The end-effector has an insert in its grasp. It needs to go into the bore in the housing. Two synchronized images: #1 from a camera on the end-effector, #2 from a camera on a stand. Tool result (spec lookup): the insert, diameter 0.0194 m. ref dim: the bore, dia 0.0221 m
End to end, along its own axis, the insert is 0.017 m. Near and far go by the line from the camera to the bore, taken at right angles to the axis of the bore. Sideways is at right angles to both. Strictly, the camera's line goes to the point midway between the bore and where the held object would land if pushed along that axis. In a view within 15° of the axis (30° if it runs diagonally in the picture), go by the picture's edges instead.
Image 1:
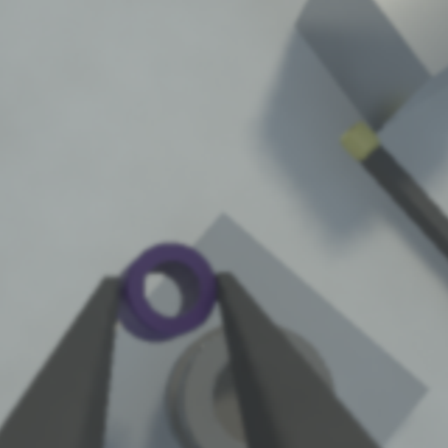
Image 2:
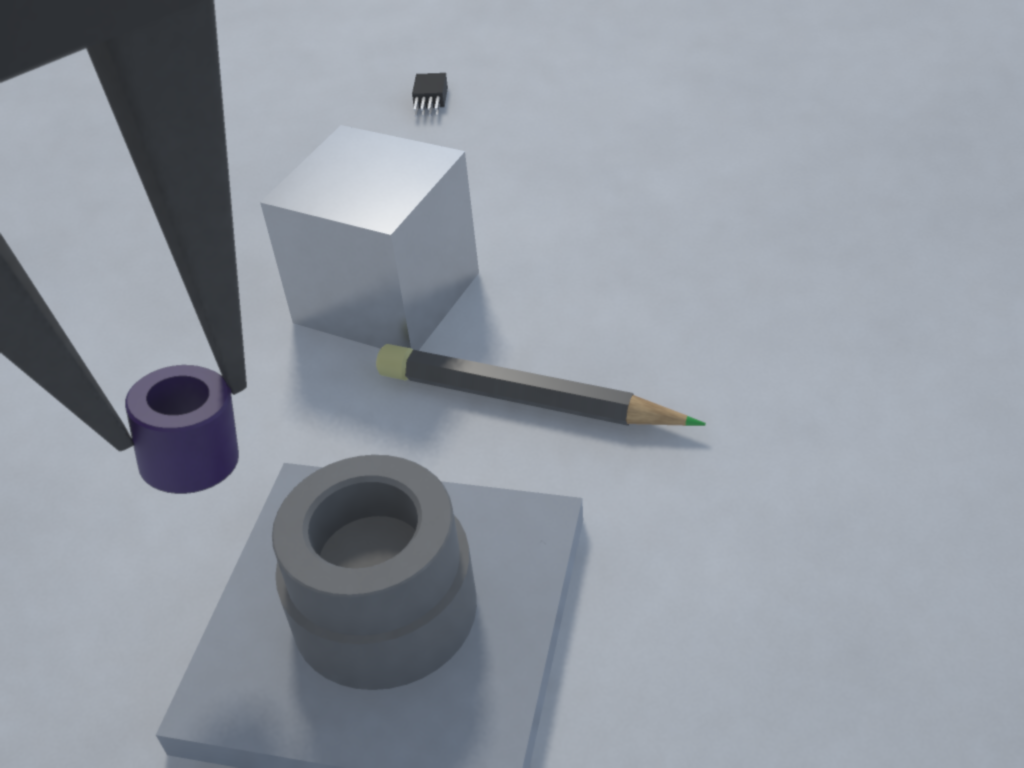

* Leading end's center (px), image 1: x=155, y=299
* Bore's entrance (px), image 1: x=259, y=399
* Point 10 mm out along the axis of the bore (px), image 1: x=268, y=398
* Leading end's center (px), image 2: x=188, y=458
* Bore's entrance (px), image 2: x=362, y=520
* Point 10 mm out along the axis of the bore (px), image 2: x=353, y=487
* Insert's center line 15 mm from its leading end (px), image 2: x=179, y=401
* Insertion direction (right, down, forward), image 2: [0.07, 0.72, 0.69]
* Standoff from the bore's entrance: 13.5 mm
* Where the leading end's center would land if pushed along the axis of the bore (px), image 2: x=206, y=503
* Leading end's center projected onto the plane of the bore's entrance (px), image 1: x=151, y=307

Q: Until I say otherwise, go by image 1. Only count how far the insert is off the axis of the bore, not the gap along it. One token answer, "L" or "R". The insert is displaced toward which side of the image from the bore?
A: L

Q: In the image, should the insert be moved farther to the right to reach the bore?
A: Yes

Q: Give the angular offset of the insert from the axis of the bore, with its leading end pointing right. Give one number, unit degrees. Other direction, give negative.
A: -8

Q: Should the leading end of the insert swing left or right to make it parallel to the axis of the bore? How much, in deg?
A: Right, 8°

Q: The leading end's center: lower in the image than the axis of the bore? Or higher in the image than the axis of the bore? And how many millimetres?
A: Higher, 21.7 mm

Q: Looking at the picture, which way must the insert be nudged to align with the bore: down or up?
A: Down
